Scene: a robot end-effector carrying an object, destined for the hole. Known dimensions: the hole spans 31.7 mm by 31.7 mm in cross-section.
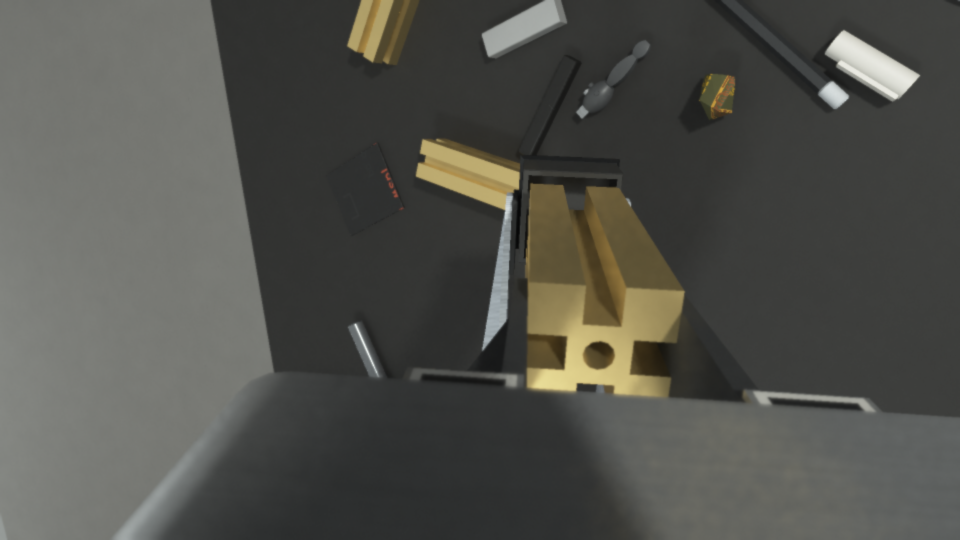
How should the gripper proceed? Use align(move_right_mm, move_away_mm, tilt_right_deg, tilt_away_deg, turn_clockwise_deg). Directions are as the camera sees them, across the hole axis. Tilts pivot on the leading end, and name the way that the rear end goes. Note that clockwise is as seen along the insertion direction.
align(0.0, 0.0, 0, 0, 0)
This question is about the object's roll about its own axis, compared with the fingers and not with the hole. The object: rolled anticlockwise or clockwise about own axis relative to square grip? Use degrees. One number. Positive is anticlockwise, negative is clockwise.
0
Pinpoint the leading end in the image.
(571, 228)
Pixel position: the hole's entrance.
(569, 219)
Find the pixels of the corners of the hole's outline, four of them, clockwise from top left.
(528, 175), (617, 179), (608, 263), (523, 258)
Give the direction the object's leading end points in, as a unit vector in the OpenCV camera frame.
[0.08, -0.33, 0.94]
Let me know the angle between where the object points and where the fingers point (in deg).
0 degrees
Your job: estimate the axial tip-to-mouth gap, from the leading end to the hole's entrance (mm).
11.0 mm
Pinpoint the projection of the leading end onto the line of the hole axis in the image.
(571, 228)
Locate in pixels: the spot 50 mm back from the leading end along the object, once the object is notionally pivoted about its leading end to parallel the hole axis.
(581, 277)
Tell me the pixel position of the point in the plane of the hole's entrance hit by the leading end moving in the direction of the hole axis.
(569, 219)
